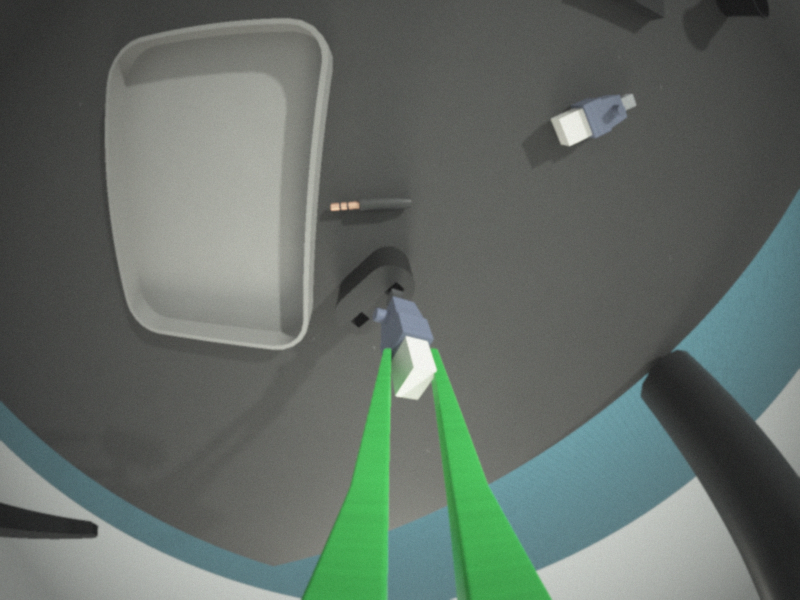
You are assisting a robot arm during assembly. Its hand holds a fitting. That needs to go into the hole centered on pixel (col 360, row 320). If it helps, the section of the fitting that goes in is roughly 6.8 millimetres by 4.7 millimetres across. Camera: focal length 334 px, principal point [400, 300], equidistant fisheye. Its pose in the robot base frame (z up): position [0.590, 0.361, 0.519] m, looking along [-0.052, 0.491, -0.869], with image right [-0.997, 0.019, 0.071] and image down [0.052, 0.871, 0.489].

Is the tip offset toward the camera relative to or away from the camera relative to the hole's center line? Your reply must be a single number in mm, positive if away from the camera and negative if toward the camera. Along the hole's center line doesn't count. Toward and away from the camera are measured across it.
-14.2

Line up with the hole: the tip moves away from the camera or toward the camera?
Away

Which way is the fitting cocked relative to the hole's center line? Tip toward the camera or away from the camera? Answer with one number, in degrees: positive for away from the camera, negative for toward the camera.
-5.2

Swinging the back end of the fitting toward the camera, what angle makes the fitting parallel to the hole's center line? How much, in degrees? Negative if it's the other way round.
5.2

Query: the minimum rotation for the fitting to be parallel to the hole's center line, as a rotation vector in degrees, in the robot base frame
[5, 5, 0]

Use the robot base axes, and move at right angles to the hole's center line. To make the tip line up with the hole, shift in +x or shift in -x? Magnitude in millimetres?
+x, 16.2 mm

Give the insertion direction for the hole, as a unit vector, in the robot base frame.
[0.00, 0.00, -1.00]

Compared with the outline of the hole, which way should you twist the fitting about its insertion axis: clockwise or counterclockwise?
Twist it clockwise.

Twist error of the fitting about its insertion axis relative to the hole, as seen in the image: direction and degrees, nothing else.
counterclockwise 23.4°

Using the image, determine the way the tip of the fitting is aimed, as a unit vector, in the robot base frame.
[0.08, -0.09, -0.99]

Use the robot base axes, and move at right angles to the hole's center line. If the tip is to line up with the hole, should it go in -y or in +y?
+y

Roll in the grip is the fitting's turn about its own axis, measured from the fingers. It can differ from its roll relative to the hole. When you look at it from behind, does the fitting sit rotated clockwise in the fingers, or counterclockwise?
clockwise

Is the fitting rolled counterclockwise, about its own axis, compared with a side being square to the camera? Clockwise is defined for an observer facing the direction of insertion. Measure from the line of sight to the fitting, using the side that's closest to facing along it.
No

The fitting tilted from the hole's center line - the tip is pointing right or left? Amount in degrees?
Left, 4.8°

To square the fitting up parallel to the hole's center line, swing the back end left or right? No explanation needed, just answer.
Left

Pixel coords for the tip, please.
[393, 295]

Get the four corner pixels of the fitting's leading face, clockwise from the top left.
[392, 288], [401, 291], [395, 302], [386, 300]

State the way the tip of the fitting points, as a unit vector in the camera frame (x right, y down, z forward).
[-0.15, -0.56, 0.81]

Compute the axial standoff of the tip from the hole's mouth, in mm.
2.5 mm

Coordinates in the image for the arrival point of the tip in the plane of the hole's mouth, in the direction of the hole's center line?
[393, 293]
